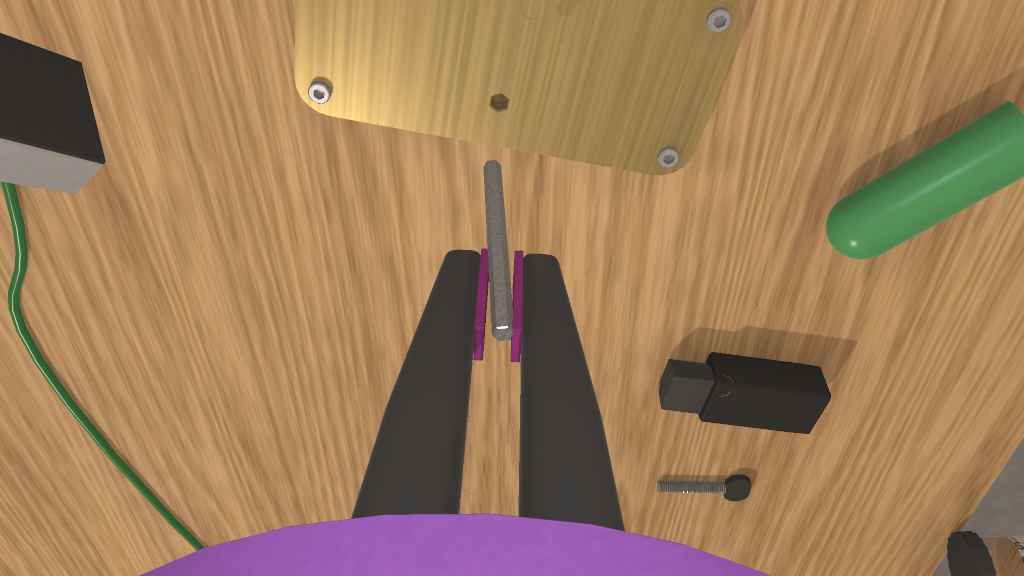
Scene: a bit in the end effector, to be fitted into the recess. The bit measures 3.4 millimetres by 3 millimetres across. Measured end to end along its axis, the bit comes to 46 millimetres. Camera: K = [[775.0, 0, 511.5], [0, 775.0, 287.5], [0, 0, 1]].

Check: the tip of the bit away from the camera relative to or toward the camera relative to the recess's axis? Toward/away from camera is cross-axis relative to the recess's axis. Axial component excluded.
Away

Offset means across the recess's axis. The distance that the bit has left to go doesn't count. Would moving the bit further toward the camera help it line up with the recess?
Yes

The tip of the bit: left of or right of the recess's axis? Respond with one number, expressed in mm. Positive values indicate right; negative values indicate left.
-0.3

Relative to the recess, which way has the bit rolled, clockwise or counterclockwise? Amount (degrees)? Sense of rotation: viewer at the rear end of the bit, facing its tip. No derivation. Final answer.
Clockwise, 14°

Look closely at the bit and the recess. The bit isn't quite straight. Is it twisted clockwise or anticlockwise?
clockwise

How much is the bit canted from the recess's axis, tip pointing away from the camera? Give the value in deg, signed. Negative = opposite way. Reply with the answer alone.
-1

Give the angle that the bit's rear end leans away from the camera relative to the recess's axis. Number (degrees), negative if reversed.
+1
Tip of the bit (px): (492, 166)
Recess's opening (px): (499, 102)
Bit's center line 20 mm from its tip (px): (496, 228)
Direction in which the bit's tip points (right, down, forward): [-0.05, -0.65, 0.75]
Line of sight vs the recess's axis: 27°
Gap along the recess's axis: 23.7 mm
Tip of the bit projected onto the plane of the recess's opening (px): (497, 109)
